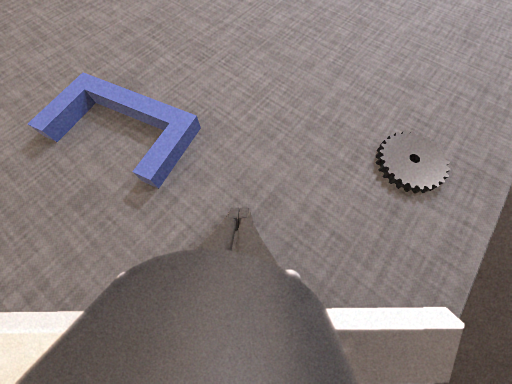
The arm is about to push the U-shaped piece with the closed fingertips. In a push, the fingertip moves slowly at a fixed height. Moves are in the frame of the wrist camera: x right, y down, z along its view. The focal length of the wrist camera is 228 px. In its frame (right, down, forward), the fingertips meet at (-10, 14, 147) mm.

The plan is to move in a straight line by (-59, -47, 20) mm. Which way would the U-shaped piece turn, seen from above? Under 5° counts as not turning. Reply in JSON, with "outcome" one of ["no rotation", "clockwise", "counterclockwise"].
{"outcome": "no rotation"}
